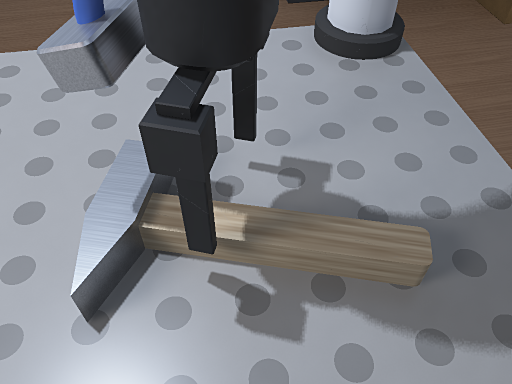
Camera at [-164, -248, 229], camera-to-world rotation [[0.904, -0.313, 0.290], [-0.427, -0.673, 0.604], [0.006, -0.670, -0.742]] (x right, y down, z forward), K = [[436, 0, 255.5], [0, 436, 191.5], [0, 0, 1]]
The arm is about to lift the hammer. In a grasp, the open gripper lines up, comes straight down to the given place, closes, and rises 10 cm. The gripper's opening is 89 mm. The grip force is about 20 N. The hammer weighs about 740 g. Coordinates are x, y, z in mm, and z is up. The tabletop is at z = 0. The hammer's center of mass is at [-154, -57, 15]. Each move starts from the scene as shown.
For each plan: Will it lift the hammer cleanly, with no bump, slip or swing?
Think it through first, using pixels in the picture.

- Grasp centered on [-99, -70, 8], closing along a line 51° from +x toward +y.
Open fingertips: [207, 259] and [244, 159]
Their height above the table: 8 mm
Way in: clear.
The fingers overlap it by 14 mm from their tips.
Width at the pads: 33 mm
Once gripped, the pads press on it about 20° from head-on.
Weight: about 740 g
Center of mass: [140, 211], 51 mm horizontally from the middle of where it's gripped
That's more twist than the pads can resist.
Answer: No

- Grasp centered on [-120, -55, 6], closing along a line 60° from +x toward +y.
Open fingertips: [176, 255] and [201, 155]
Their height above the table: 6 mm
Way in: clear.
The fingers overlap it by 17 mm from their tips.
Width at the pads: 31 mm
Once gripped, the pads press on it about 15° from head-on.
Weight: about 740 g
Center of mass: [140, 211], 28 mm horizontally from the middle of where it's gripped
That's more twist than the pads can resist.
Answer: No
